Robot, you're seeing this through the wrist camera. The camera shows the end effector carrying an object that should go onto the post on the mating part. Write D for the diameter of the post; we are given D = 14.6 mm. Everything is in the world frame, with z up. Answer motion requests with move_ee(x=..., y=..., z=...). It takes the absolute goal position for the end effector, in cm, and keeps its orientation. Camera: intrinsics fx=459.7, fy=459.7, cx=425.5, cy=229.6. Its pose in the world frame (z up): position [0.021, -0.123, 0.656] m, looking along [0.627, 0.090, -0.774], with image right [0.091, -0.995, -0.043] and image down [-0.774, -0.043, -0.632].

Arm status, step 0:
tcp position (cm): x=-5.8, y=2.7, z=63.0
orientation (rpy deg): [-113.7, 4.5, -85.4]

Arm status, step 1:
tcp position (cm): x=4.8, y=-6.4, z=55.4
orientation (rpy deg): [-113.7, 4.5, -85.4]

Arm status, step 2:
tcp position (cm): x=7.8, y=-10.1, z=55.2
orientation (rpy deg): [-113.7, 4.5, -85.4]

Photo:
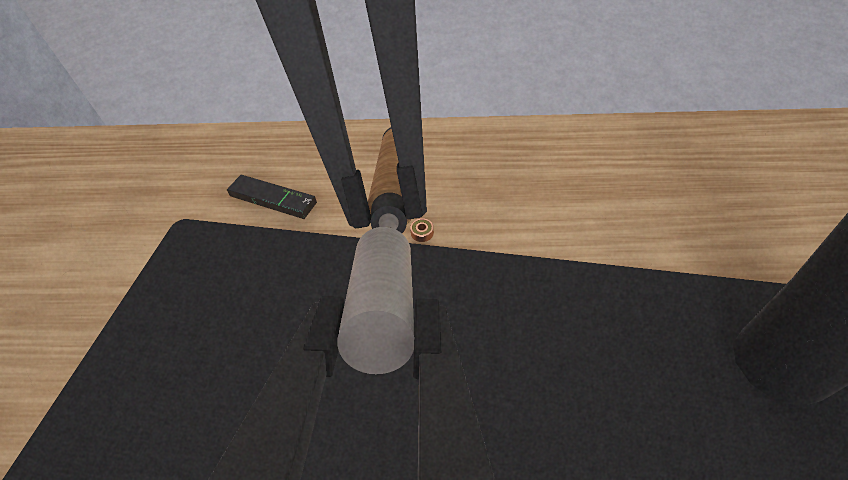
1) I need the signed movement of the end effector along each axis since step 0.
x=13.6, y=-12.8, z=-7.8
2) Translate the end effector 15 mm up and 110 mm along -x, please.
move_ee(x=-3.2, y=-10.1, z=56.7)
